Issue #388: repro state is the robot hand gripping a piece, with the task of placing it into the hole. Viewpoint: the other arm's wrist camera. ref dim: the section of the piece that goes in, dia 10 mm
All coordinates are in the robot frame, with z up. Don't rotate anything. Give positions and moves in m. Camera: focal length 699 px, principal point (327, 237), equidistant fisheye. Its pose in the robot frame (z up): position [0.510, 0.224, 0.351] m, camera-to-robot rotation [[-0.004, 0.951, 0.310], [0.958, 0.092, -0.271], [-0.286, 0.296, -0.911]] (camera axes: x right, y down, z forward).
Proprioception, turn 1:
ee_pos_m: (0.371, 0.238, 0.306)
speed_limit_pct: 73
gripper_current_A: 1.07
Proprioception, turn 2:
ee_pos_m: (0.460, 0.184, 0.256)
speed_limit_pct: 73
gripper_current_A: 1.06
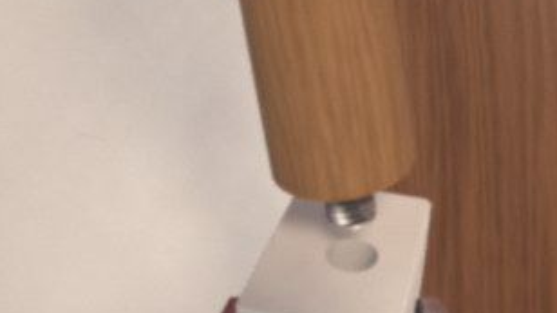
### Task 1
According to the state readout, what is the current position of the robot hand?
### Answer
(0.460, 0.184, 0.256)
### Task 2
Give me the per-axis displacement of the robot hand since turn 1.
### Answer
(0.089, -0.054, -0.050)
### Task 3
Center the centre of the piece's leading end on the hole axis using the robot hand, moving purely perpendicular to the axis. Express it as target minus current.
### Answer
(0.001, 0.001, 0.002)
